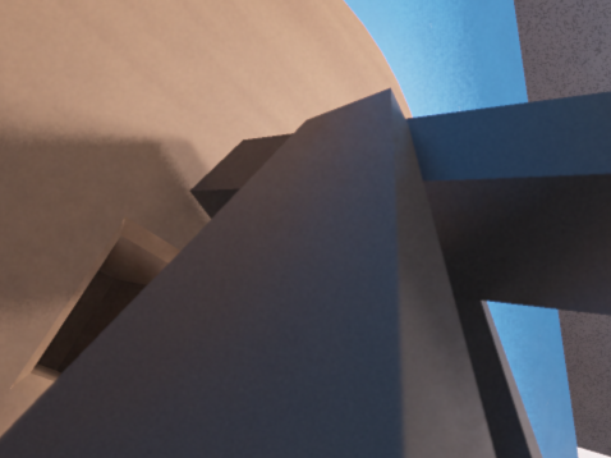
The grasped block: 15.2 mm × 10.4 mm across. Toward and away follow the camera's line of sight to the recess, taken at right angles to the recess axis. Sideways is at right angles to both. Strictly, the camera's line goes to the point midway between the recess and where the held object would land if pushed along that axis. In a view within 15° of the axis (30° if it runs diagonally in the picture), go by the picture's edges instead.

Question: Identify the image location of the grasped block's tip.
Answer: (247, 206)
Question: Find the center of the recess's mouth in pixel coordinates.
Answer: (155, 333)
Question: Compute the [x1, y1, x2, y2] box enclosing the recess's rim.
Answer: [36, 235, 240, 426]
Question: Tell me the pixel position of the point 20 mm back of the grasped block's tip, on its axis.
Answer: (356, 205)
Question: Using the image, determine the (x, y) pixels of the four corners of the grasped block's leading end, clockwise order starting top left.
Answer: (189, 190), (242, 139), (296, 218), (252, 274)
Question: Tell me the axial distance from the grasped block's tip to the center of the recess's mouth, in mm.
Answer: 6
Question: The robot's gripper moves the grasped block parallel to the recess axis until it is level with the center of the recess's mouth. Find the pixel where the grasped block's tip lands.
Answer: (218, 205)
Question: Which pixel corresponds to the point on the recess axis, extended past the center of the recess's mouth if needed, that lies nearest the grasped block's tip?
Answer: (185, 341)
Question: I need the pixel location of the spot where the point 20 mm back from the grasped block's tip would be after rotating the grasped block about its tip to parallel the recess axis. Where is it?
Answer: (360, 209)
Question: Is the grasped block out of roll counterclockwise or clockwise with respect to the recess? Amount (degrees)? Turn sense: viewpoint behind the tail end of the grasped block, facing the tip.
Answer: 16 degrees clockwise
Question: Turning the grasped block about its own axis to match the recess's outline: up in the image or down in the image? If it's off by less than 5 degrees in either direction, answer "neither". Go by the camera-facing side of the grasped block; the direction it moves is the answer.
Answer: Down
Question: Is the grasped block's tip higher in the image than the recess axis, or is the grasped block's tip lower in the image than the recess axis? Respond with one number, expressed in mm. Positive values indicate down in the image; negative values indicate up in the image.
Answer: -17
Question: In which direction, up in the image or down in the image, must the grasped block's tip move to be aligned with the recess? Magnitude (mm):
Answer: 17 mm down
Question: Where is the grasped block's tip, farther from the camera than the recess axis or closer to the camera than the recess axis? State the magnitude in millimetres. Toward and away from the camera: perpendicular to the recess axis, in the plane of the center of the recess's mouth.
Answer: 4 mm farther
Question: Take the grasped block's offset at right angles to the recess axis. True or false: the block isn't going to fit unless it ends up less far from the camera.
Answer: True
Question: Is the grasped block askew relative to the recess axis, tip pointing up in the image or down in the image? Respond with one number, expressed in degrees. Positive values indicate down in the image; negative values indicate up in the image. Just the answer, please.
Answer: 1
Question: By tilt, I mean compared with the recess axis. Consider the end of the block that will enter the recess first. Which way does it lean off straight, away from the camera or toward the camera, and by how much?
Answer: Away from the camera, 2°
